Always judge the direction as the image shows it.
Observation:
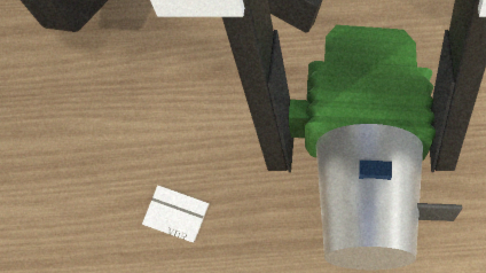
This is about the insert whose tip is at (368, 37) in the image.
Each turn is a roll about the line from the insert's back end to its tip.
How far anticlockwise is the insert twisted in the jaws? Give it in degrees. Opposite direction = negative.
-5.6
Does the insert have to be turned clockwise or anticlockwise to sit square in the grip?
anticlockwise
